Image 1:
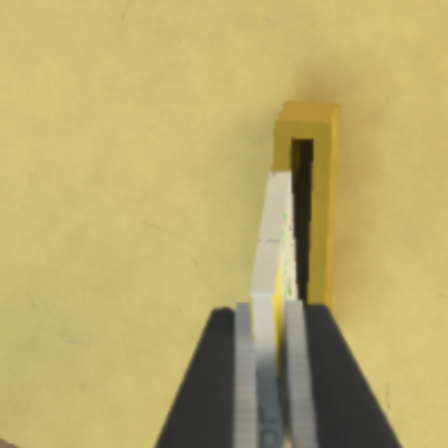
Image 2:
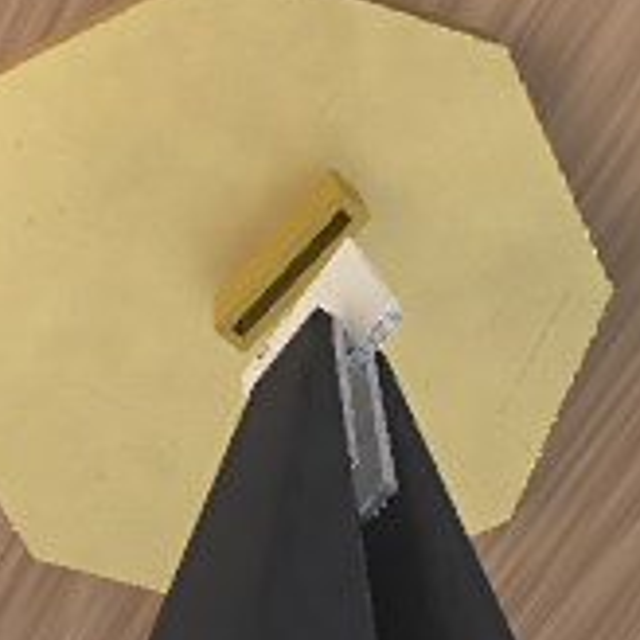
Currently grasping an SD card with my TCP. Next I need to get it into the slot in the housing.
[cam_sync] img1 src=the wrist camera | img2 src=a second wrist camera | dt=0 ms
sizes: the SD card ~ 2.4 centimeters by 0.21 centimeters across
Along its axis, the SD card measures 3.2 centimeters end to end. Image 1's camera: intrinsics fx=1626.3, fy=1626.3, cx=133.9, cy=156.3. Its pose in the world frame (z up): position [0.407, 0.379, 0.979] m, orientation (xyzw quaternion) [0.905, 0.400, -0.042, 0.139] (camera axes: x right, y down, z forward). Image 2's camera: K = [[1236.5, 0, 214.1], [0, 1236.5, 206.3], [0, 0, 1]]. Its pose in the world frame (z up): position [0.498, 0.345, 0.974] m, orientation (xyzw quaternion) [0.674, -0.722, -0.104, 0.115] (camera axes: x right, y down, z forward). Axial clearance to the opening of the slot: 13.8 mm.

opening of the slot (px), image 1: [298, 246]
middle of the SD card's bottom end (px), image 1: [285, 281]
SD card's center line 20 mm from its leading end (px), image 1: [276, 364]
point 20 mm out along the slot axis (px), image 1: [280, 300]
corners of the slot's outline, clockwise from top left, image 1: [290, 138], [313, 139], [305, 351], [283, 349]
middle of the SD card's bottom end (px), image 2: [299, 311]
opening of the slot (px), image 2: [291, 274]
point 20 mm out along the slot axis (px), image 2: [304, 328]
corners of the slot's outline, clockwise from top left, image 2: [341, 208], [354, 218], [243, 338], [230, 328]
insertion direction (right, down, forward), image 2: [-0.03, -0.30, 0.95]
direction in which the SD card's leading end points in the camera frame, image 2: [-0.04, -0.20, 0.98]
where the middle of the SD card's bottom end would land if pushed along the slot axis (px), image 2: [291, 274]
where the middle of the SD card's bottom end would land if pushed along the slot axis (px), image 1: [298, 245]
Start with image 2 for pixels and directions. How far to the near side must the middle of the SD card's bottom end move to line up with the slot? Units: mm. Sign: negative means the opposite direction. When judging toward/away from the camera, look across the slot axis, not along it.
0
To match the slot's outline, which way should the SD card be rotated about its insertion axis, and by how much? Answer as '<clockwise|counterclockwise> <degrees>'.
clockwise 4
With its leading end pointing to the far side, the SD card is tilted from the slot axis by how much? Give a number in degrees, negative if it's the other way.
6
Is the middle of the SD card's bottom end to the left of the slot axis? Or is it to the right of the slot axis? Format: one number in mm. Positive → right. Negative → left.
0
